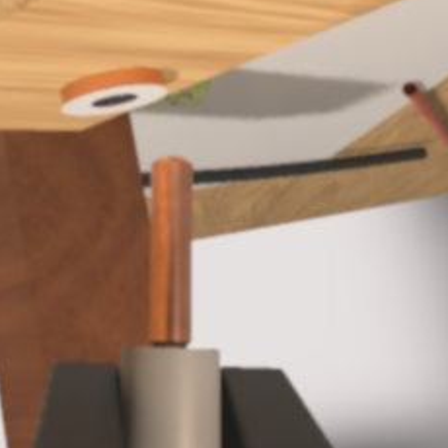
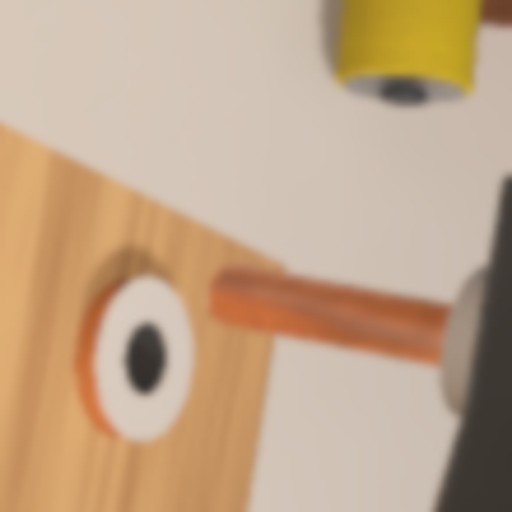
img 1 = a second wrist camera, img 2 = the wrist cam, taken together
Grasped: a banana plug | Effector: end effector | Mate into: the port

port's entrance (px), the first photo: (114, 100)
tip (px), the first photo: (171, 158)
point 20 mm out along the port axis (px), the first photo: (152, 304)
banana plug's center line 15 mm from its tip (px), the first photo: (170, 315)
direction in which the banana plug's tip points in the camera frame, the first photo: [0.03, -0.98, 0.21]
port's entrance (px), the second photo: (145, 358)
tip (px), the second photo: (218, 291)
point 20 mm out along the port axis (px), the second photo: (412, 359)
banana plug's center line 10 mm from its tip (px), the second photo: (357, 318)
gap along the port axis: 7 mm
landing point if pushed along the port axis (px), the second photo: (133, 292)
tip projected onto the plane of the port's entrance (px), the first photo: (159, 94)
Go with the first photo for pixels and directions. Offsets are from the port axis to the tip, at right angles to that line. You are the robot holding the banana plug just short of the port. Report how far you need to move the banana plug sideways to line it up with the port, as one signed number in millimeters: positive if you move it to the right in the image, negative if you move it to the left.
-4 mm
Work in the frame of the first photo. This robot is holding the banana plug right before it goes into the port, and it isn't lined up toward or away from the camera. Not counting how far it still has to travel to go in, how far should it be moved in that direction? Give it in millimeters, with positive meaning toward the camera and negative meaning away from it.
+1 mm
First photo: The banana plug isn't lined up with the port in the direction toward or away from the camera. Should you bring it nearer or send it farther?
Nearer
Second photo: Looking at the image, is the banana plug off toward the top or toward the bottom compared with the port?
It's off toward the top of the image.
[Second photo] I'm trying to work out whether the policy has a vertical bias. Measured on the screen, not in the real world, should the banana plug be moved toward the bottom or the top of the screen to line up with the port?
Bottom
